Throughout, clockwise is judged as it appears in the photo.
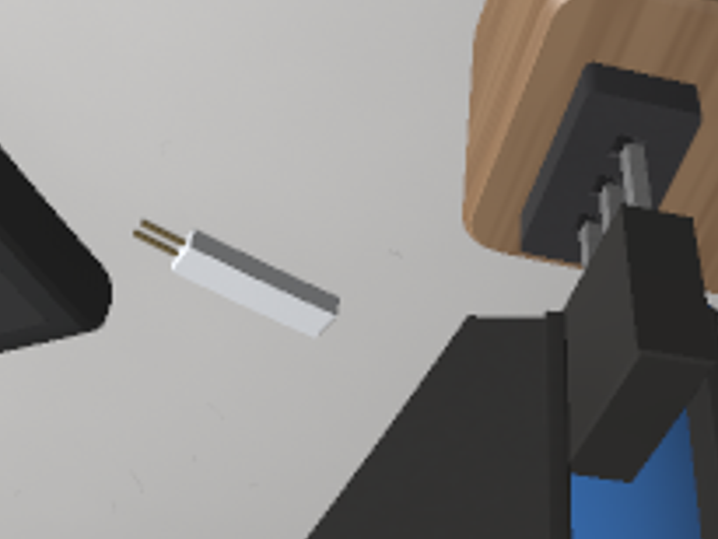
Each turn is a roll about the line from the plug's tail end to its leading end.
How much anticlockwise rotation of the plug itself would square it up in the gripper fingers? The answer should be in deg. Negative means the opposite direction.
+19
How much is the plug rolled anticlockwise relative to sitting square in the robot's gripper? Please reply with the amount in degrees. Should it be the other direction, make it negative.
-19
